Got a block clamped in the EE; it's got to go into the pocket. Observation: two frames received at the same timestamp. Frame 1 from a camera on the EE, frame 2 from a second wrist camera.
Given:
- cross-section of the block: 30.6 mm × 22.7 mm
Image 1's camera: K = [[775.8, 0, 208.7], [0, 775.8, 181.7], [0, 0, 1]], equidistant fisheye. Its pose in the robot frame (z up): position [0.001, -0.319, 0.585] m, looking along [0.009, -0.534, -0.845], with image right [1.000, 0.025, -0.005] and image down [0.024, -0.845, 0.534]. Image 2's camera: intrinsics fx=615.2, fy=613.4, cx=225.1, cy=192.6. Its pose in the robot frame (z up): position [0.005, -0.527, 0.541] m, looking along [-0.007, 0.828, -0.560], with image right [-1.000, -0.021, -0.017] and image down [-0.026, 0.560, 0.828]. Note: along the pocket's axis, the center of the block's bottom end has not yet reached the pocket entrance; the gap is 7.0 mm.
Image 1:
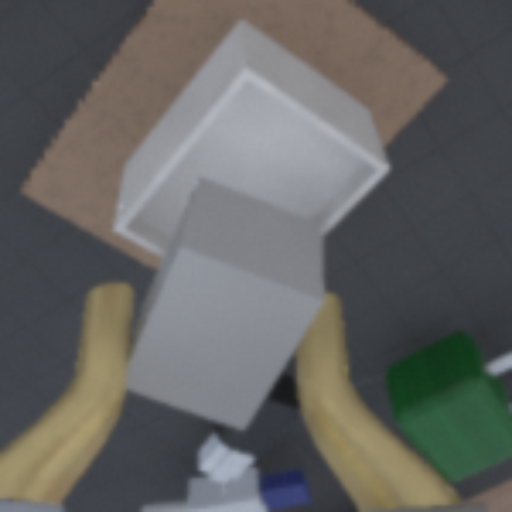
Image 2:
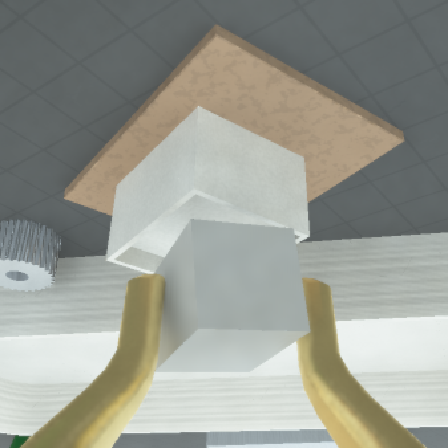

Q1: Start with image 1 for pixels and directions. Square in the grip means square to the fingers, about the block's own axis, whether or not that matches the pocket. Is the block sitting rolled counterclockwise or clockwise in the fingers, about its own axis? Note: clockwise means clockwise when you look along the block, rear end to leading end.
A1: Clockwise
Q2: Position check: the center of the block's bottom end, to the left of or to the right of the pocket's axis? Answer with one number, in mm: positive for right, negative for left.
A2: -4
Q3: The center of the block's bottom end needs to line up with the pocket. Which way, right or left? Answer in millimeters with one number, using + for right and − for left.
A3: 4
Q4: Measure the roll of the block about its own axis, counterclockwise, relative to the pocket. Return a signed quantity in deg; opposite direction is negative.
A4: 15
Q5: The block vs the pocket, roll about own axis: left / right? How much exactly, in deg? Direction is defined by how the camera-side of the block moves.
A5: Left, 15°
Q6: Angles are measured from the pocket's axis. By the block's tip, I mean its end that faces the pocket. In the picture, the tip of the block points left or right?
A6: right
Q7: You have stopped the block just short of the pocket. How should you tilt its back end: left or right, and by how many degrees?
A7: Right, 6°
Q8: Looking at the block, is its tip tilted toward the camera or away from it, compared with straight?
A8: away
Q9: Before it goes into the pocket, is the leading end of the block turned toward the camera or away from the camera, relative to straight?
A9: away
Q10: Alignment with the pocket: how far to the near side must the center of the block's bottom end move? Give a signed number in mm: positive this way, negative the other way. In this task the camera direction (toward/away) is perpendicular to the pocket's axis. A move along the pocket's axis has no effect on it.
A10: 10
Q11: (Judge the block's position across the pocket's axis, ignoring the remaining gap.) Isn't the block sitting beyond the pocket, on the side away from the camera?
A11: Yes
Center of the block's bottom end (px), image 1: (227, 267)
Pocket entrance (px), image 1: (249, 199)
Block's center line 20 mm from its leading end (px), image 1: (216, 338)
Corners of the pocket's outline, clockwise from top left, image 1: (247, 78), (378, 169), (249, 299), (124, 228)
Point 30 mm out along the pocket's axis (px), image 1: (256, 311)
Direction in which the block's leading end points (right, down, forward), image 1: [0.11, -0.46, 0.88]
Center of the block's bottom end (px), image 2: (218, 254)
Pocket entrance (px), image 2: (203, 248)
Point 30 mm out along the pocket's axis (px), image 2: (198, 370)
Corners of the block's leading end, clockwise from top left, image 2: (190, 218), (293, 228), (239, 282), (150, 277)
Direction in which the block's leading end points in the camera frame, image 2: [-0.09, -0.87, 0.49]
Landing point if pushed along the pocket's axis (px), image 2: (218, 227)
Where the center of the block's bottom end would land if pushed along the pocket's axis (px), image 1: (227, 244)
